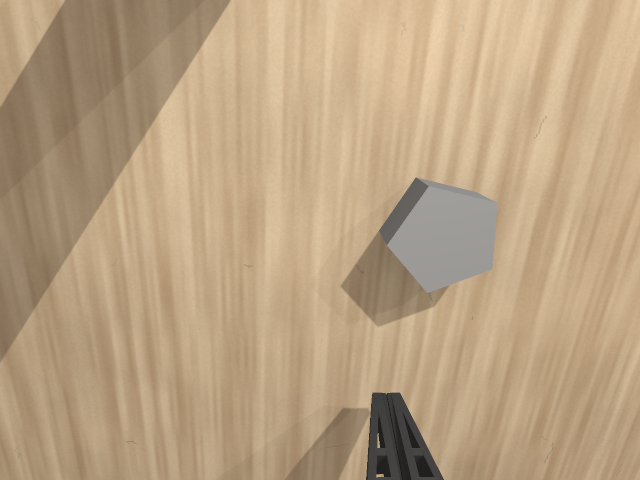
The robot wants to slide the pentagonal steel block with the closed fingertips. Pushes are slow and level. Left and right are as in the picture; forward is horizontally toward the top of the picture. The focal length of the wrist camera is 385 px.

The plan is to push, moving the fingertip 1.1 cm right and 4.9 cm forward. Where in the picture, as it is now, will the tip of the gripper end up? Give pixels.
(429, 270)

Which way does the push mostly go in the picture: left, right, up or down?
up

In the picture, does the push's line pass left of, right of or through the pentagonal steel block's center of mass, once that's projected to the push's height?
Through it

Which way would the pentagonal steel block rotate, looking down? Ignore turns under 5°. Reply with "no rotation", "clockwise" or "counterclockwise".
no rotation
